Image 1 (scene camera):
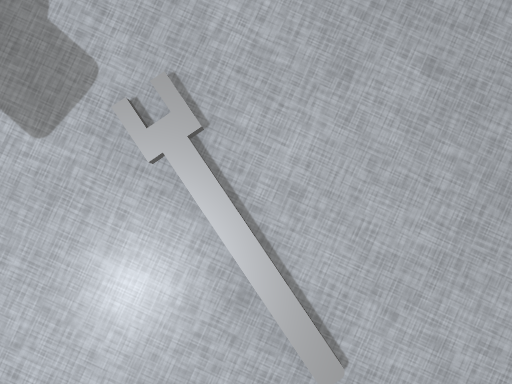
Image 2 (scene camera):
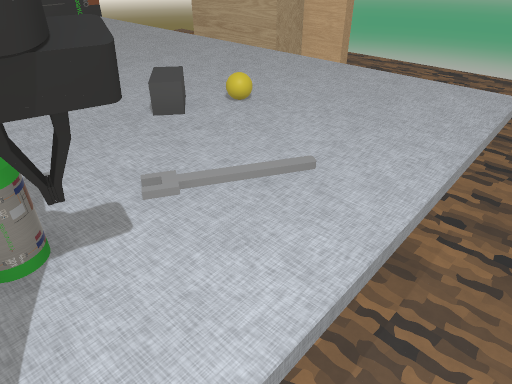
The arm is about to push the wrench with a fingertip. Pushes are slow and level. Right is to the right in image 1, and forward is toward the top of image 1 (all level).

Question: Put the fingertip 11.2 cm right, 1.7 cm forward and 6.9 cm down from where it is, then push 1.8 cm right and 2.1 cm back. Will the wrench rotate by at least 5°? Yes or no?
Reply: No
